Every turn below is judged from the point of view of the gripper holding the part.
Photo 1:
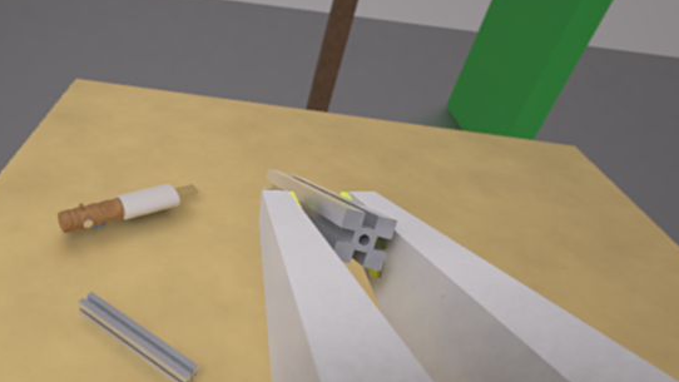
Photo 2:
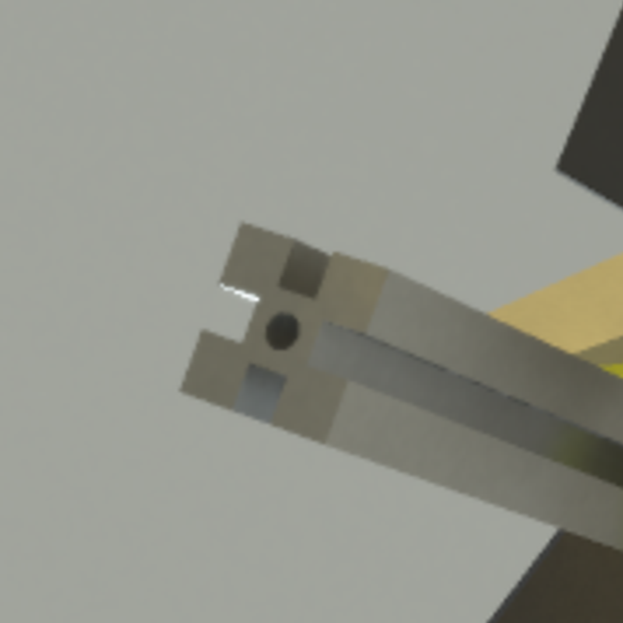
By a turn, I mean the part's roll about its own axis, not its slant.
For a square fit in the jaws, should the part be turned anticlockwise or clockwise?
anticlockwise
